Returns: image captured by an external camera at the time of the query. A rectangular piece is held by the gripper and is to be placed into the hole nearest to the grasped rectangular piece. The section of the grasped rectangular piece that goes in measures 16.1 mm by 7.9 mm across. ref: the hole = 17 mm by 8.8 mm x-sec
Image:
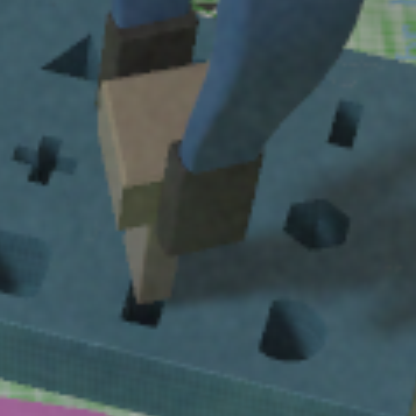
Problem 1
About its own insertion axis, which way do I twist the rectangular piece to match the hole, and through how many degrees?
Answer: Clockwise, through 26 degrees.

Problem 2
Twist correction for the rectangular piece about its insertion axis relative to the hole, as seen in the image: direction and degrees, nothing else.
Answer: clockwise 26°

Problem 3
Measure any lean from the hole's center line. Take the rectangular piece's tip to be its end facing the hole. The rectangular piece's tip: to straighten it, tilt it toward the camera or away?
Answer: Toward, by 19°.

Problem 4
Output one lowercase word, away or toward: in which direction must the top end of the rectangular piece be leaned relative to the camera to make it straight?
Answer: away

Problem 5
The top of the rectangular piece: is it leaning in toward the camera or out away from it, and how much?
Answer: In toward the camera, 19 degrees

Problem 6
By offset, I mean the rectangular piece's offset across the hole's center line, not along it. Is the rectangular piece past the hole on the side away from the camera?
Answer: Yes

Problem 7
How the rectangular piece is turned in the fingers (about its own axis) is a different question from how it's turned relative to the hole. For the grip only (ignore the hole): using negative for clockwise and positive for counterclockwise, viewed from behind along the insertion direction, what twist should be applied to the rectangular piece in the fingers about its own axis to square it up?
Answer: 9°

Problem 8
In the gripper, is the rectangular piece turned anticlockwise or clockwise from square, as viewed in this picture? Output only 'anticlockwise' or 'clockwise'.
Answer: clockwise

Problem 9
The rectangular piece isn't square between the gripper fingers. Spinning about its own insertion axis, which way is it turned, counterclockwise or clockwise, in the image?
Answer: clockwise
